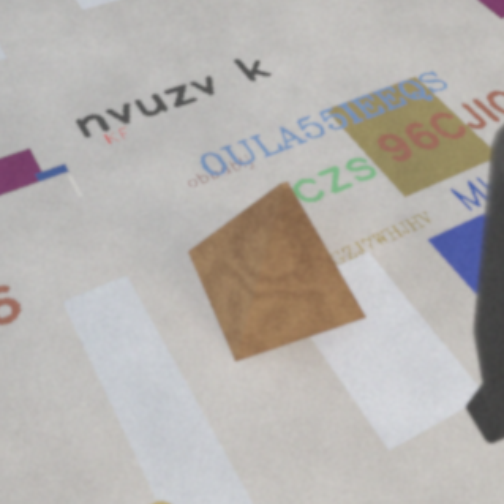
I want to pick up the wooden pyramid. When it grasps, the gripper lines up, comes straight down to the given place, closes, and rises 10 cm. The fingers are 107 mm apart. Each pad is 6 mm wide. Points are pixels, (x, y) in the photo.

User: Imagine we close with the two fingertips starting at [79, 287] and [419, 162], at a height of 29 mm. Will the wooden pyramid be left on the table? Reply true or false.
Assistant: false
